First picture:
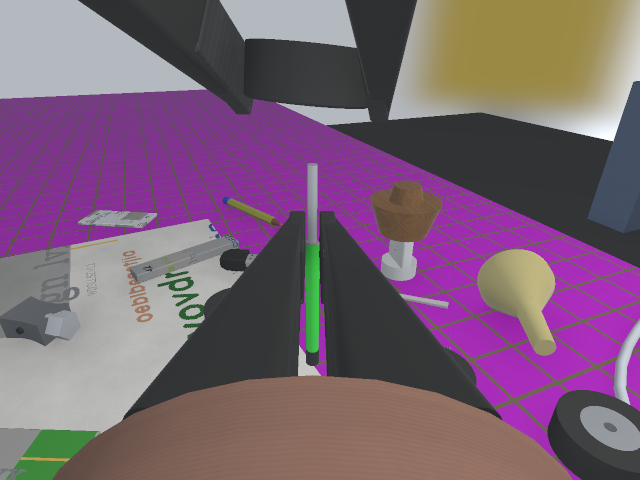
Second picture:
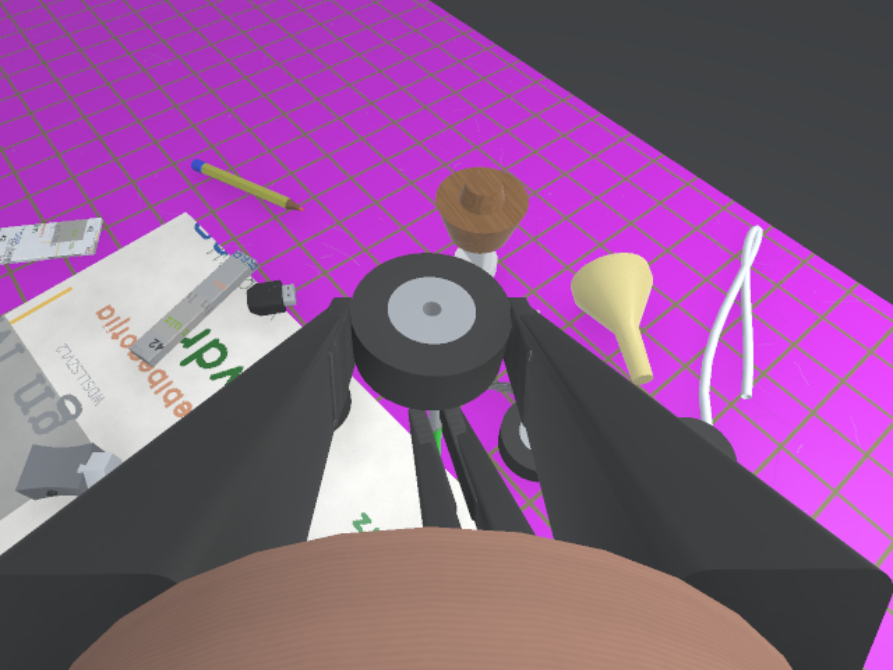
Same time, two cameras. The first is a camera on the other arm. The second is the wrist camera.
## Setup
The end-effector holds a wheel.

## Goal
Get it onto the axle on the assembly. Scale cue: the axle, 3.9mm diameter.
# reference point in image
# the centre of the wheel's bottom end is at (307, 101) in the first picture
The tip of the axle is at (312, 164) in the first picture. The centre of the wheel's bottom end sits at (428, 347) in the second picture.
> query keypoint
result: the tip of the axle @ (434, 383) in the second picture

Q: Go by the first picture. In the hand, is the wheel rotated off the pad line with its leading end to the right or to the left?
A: left

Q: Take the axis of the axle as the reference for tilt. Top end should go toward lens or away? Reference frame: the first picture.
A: toward

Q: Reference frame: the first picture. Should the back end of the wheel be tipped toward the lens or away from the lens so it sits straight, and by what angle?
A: Toward the lens, 4.5°

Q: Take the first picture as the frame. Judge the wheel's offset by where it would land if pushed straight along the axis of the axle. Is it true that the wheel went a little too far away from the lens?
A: Yes

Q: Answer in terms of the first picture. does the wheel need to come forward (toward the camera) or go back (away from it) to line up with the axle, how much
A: forward, 0.8 mm
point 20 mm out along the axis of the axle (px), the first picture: (312, 110)
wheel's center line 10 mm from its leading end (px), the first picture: (309, 71)
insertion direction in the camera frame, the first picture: [0.00, 0.89, 0.45]
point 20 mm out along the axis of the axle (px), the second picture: (434, 353)
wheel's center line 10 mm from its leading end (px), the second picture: (430, 326)
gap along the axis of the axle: 23.0 mm
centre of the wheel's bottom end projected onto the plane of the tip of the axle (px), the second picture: (428, 382)
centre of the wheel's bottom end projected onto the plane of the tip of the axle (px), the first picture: (307, 163)
